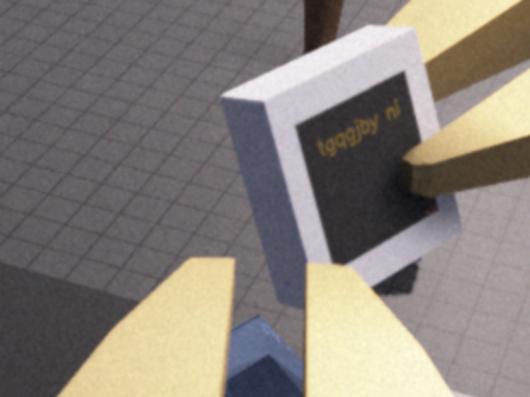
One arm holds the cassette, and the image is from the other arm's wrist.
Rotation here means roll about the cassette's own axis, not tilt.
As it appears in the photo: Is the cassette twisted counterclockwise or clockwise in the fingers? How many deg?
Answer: 22 deg counterclockwise
